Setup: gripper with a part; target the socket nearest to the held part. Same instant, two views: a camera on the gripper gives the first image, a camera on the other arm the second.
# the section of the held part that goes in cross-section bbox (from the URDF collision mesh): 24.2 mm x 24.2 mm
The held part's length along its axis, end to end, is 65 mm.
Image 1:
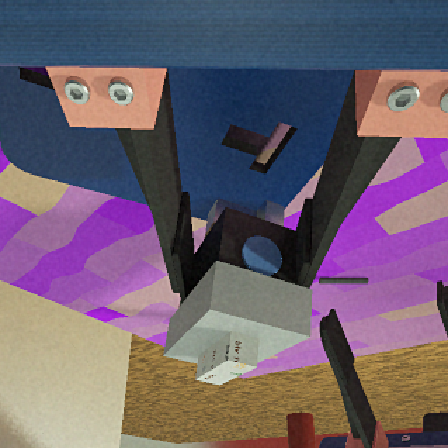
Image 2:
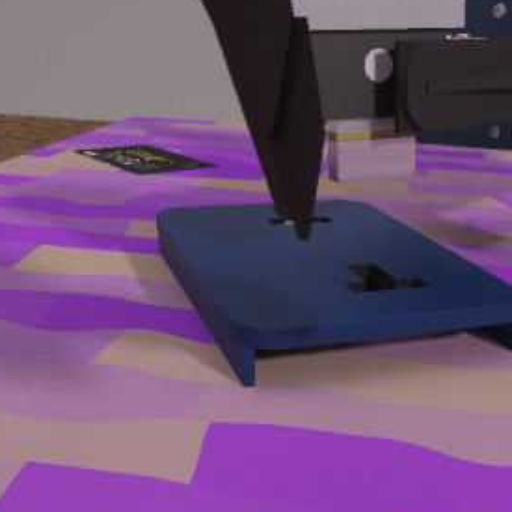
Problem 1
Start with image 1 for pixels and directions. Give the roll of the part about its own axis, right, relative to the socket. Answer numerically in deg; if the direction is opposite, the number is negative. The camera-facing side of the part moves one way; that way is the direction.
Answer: -1
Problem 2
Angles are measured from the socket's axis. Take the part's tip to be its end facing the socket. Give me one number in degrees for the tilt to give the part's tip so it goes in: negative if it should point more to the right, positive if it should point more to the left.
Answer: +5°
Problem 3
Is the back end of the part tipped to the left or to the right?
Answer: left
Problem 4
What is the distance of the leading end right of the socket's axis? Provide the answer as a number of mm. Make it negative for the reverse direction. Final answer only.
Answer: -5.2
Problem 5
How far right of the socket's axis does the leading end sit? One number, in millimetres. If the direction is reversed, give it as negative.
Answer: -5.2
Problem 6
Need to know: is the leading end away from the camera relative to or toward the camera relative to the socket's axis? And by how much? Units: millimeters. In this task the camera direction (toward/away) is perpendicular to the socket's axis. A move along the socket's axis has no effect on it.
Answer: away, 4.1 mm
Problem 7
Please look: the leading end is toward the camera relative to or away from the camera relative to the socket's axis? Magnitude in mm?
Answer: away, 4.1 mm
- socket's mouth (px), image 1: [253, 144]
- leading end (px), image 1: [241, 213]
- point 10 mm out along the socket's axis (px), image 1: [254, 162]
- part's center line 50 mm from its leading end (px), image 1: [228, 331]
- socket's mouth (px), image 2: [375, 276]
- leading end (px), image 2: [360, 174]
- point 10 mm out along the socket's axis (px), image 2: [377, 245]
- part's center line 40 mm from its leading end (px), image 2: [357, 32]
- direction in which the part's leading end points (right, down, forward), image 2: [0.03, 0.95, 0.31]
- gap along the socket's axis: 31.6 mm
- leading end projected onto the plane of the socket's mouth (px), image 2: [353, 275]
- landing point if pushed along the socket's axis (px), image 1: [241, 153]
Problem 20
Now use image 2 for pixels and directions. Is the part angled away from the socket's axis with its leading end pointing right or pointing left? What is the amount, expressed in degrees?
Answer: right, 5°
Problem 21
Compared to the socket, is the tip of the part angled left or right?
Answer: Right.
